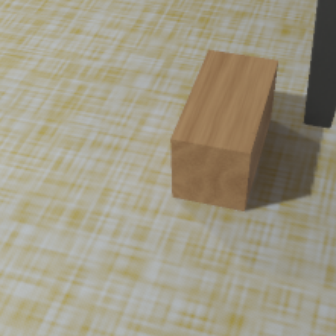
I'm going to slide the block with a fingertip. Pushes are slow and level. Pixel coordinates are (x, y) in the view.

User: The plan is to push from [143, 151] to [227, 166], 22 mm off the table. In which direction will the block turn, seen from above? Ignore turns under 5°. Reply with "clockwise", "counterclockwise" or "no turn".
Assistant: counterclockwise

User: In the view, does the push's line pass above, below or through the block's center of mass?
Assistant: Below it

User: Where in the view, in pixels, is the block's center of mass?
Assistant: [226, 127]
